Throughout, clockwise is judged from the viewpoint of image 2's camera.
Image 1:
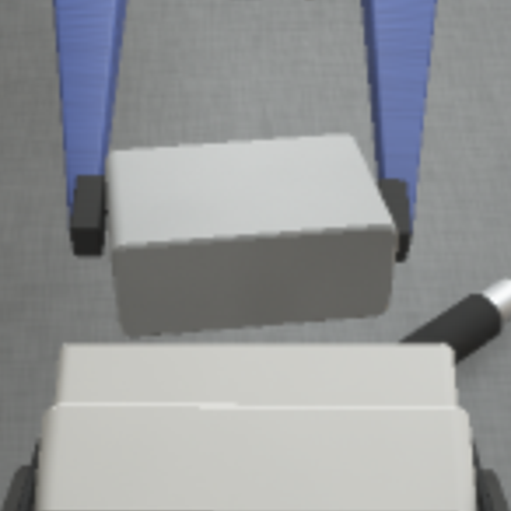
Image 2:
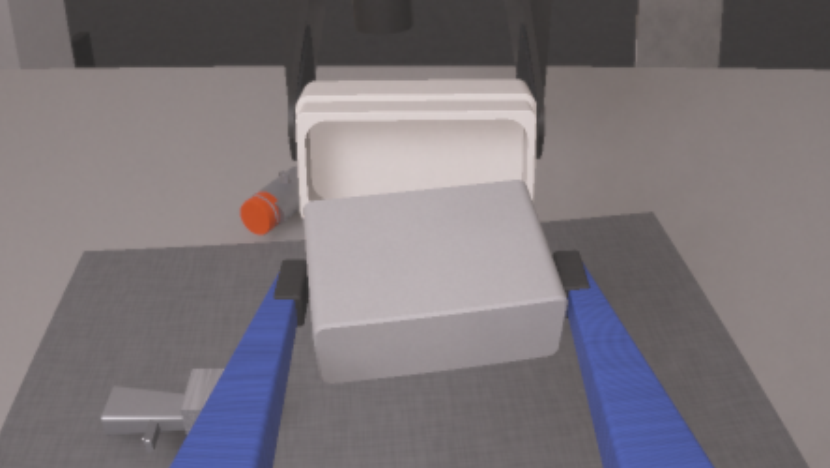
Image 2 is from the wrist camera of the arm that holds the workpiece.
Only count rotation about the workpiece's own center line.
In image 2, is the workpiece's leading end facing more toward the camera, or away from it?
Away
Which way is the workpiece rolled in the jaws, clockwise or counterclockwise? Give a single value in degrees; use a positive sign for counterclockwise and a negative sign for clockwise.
-2
